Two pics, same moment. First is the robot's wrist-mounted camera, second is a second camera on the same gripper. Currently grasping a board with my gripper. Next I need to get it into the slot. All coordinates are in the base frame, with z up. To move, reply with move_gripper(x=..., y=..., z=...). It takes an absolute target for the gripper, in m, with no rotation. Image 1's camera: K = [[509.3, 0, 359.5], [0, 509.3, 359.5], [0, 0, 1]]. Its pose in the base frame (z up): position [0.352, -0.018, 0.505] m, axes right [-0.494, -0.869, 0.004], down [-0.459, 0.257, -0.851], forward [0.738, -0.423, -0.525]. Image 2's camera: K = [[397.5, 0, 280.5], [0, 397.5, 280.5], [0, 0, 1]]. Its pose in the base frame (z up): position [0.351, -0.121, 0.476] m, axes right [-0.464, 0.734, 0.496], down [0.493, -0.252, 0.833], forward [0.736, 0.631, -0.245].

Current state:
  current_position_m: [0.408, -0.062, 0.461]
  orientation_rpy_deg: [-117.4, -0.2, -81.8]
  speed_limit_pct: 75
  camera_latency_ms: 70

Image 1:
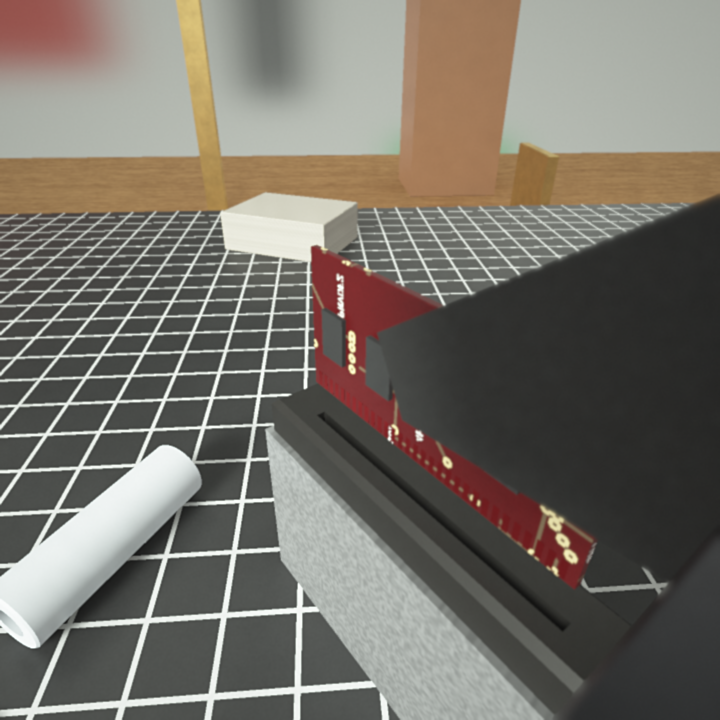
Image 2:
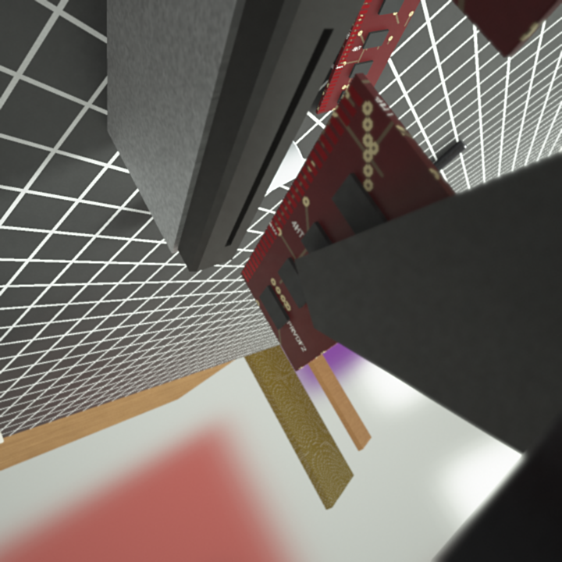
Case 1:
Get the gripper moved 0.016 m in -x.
move_gripper(x=0.392, y=-0.062, z=0.461)
